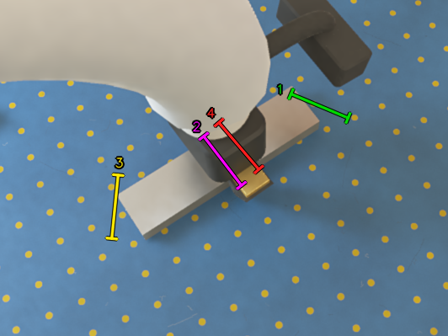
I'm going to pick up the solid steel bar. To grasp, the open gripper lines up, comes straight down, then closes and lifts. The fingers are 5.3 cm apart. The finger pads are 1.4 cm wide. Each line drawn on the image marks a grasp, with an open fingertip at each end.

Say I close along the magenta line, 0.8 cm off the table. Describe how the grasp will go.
It's held firmly, and lifts cleanly.
